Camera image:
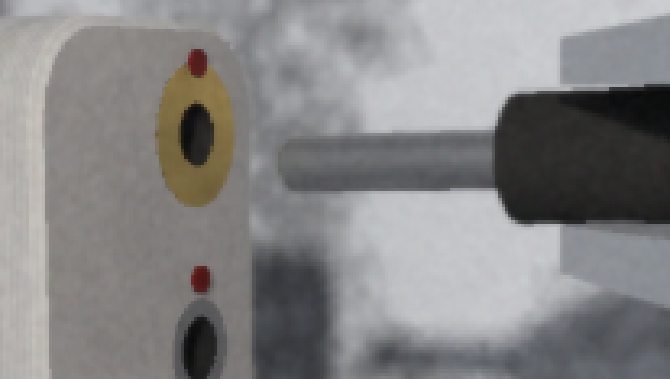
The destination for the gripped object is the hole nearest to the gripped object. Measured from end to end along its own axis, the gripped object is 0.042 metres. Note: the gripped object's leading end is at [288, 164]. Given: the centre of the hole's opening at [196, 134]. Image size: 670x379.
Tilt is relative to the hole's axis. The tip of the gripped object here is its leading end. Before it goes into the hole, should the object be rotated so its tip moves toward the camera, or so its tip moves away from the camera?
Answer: It should be rotated so its tip moves toward the camera.
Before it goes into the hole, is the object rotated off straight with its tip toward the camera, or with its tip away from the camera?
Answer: It's rotated with its tip away from the camera.
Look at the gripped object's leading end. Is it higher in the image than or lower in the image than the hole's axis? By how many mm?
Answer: lower, 2.0 mm
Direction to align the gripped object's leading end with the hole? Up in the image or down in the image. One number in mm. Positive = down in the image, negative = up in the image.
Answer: -2.0
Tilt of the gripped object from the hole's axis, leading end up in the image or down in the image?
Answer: down
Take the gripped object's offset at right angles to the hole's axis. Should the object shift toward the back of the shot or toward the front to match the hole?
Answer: Toward the front
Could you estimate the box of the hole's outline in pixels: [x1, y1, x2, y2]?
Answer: [179, 102, 213, 166]
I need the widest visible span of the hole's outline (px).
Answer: 64 px
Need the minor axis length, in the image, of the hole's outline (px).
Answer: 34 px
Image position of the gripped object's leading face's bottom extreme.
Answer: [289, 184]
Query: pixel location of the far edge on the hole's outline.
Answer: [213, 134]
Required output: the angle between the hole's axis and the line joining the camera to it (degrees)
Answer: 58°
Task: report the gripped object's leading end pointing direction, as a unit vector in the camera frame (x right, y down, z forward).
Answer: [-0.87, 0.00, 0.49]
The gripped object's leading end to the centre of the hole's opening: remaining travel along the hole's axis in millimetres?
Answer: 7.0 mm
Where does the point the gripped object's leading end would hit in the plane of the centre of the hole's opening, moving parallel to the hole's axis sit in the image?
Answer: [203, 163]
